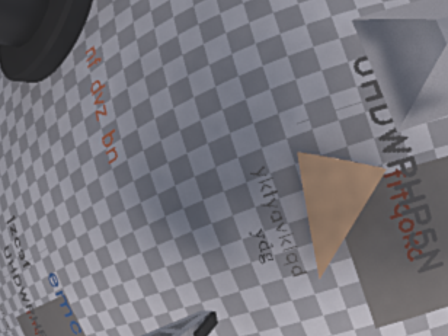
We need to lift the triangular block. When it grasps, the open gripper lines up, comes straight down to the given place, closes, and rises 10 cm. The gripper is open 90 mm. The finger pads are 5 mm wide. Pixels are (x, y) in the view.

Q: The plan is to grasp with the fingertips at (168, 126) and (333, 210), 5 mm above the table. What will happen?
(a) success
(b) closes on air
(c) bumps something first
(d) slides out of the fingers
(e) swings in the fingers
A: c
